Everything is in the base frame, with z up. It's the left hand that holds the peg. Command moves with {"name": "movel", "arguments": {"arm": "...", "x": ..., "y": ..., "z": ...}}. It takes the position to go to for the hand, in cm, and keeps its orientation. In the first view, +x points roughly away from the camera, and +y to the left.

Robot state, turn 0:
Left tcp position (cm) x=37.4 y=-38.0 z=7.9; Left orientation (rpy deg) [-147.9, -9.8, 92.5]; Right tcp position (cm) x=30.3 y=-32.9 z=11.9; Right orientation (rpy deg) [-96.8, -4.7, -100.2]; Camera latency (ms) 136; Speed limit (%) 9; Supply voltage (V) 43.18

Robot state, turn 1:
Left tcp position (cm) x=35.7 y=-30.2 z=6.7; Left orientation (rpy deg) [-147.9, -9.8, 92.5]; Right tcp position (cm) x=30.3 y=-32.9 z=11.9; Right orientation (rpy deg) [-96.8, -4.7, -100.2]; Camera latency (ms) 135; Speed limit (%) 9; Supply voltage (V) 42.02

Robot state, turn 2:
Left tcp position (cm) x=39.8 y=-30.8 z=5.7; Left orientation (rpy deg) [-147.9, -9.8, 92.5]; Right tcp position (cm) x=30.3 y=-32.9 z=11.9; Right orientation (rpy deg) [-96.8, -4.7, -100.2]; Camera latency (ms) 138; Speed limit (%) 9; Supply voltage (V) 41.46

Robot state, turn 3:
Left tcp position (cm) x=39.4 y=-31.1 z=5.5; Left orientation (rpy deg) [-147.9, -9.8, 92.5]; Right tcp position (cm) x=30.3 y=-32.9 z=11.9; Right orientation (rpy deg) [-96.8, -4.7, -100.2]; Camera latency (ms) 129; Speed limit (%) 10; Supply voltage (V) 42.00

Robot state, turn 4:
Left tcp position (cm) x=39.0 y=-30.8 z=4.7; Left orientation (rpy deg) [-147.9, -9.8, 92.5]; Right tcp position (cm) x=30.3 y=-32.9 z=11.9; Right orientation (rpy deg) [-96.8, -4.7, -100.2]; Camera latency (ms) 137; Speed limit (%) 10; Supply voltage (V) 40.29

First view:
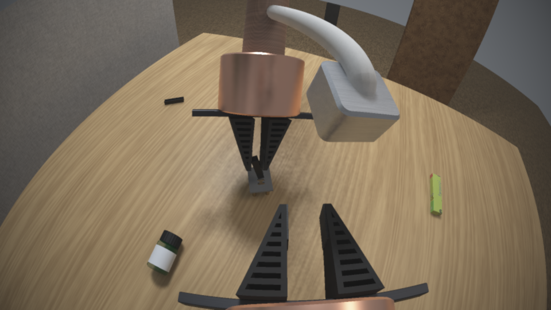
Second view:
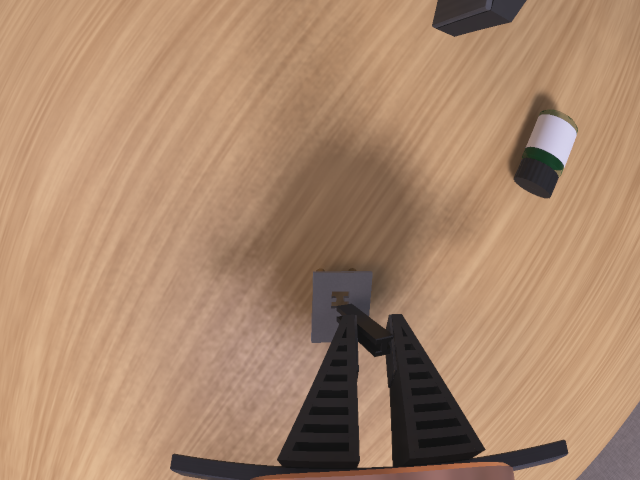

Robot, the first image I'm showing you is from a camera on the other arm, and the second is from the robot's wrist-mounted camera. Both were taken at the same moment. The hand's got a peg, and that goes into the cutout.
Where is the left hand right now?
x=39.0 y=-30.8 z=4.7
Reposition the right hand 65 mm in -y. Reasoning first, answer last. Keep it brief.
Now at x=30.3 y=-32.9 z=11.9
Move by x=0.0 y=-6.5 z=0.0
x: 30.3 + 0.0 = 30.3
y: -32.9 - 6.5 = -39.4
z: 11.9 + 0.0 = 11.9
=> {"name": "movel", "arguments": {"arm": "right", "x": 30.3, "y": -39.4, "z": 11.9}}
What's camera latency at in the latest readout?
137 ms
